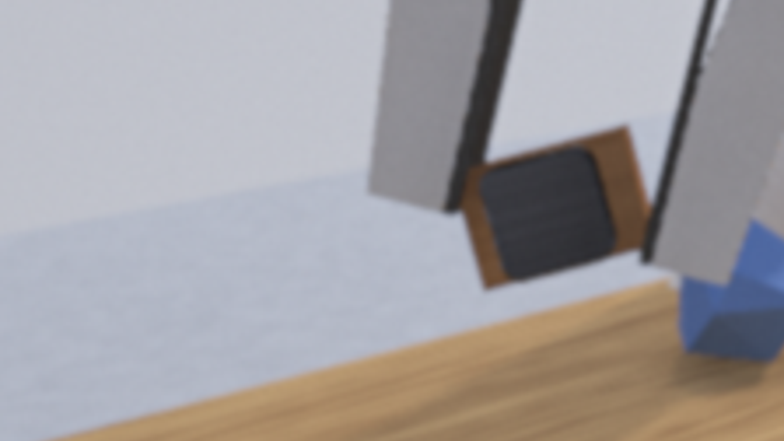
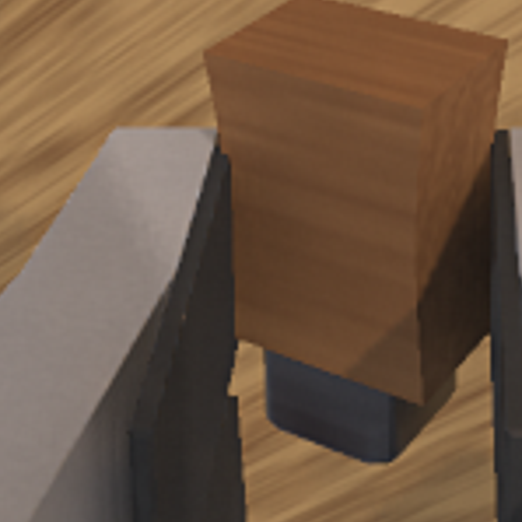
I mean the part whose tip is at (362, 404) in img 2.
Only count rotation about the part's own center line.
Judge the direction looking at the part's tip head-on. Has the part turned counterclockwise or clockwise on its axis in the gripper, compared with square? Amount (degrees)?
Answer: Counterclockwise, 29°
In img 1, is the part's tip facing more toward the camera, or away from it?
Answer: Toward
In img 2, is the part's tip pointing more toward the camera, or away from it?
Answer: Away
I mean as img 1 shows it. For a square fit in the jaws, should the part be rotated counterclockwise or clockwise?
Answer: Clockwise
